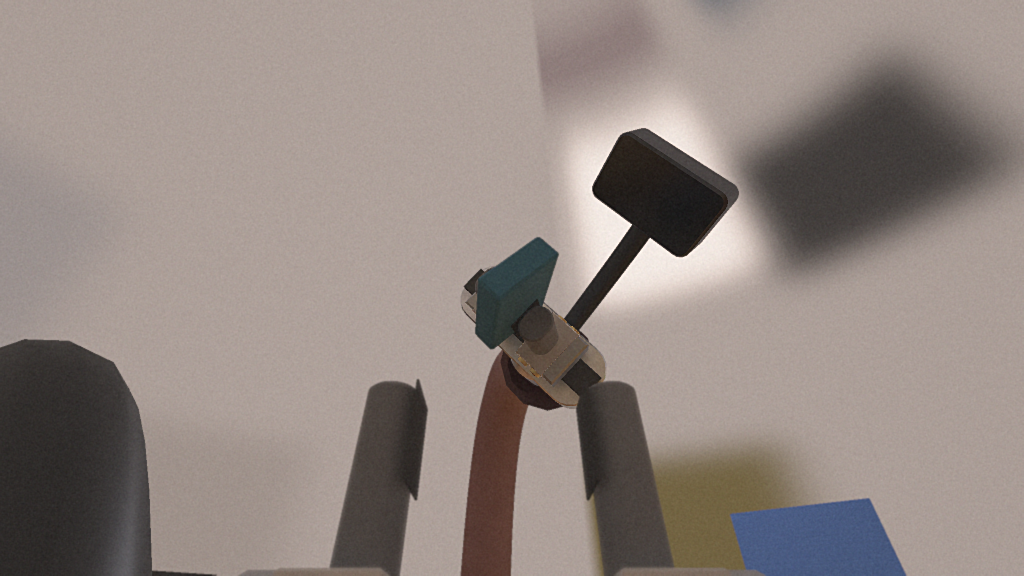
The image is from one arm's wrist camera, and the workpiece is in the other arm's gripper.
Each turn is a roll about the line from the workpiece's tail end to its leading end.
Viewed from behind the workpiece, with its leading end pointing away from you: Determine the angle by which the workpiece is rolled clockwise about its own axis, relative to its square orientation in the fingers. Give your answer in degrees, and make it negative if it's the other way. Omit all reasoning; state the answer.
-1.9

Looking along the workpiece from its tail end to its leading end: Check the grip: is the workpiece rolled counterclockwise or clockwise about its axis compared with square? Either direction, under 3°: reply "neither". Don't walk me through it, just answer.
neither
